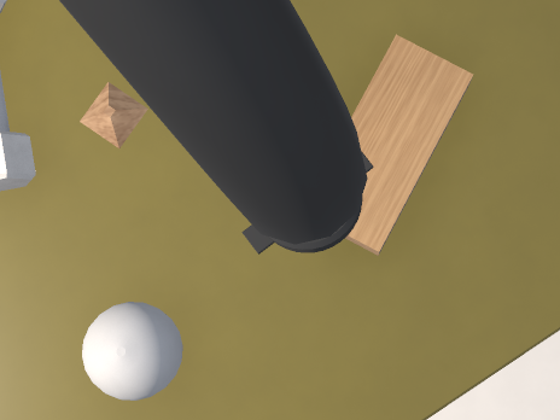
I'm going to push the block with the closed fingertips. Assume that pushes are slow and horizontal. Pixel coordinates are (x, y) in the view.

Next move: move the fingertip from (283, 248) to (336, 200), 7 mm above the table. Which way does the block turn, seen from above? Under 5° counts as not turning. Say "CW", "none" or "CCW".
none
